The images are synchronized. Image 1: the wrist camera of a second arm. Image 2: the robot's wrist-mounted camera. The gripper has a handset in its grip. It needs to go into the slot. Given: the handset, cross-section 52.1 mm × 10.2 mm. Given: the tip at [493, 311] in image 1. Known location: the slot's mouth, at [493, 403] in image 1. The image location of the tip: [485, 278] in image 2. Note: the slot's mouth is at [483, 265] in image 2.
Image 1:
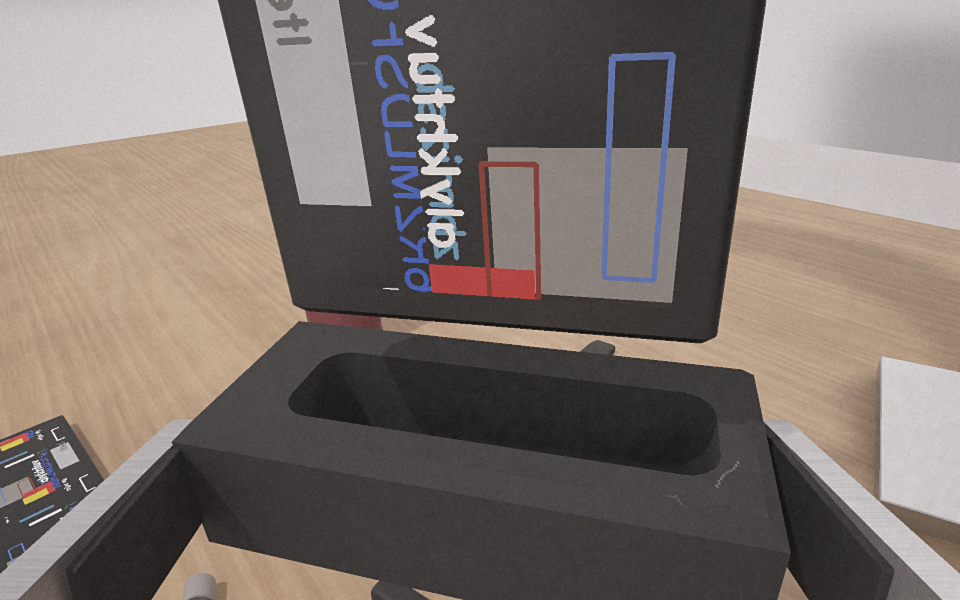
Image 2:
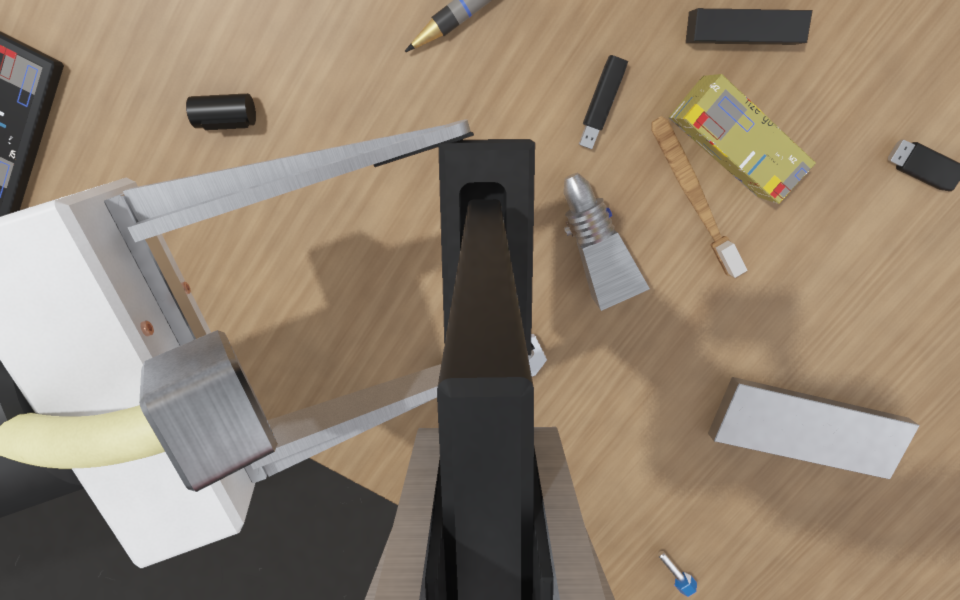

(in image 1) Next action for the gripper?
It's lined up and straight, so push it straight in.
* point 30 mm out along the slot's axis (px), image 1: [483, 191]
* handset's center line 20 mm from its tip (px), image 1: [483, 153]
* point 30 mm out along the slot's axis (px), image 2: [485, 292]
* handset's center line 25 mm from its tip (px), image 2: [486, 302]
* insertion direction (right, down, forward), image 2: [-0.01, -0.32, 0.95]
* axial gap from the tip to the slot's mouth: 14.2 mm
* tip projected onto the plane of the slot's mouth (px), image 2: [485, 267]
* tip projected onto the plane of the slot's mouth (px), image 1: [497, 401]

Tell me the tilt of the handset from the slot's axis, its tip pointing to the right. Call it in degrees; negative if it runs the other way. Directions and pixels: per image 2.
1

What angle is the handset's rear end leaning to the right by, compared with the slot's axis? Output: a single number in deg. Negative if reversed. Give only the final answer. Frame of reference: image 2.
-1

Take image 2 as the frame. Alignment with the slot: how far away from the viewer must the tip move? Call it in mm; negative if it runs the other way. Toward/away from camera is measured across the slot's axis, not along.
-0.5
